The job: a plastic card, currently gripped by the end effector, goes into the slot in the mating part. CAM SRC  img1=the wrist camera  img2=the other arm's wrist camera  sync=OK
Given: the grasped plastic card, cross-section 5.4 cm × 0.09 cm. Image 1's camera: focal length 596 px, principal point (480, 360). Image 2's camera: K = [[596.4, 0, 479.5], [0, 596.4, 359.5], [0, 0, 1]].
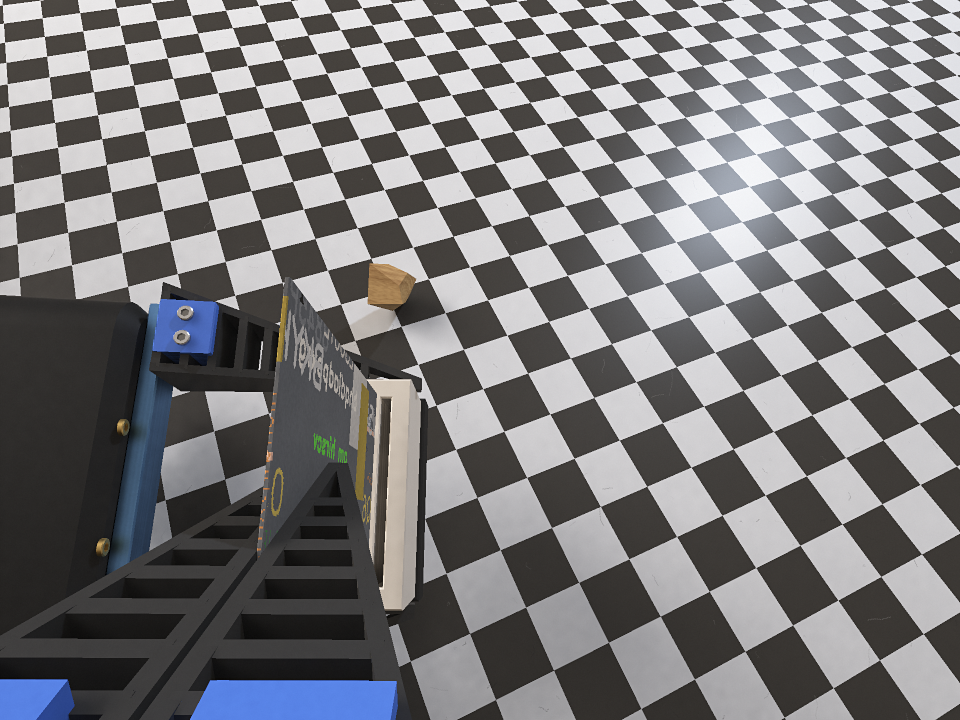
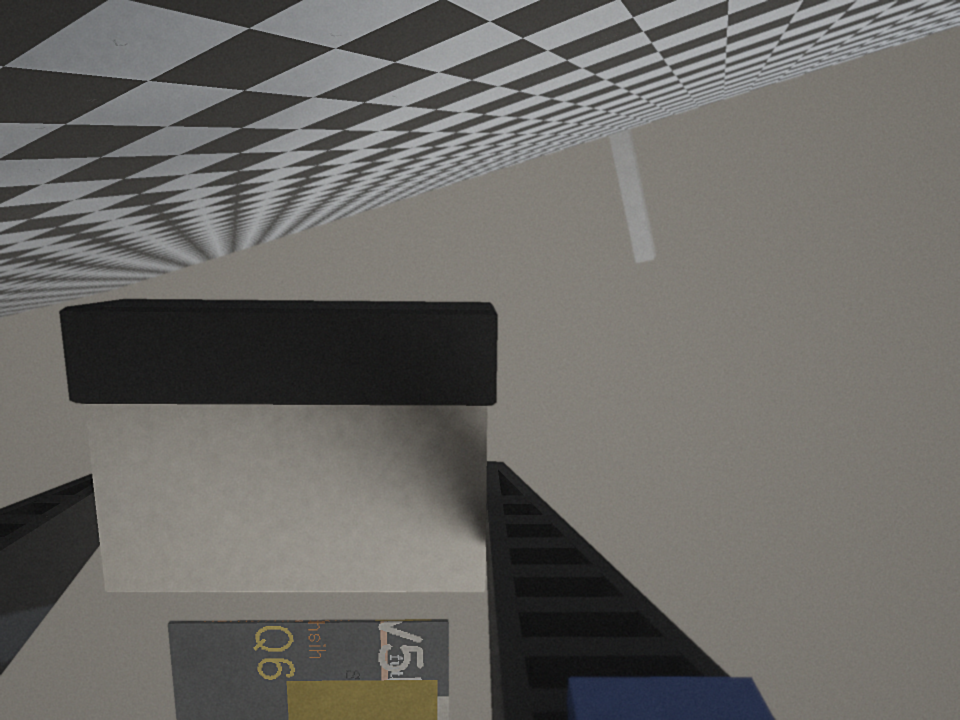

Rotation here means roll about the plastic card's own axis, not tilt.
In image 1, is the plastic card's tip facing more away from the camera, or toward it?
away
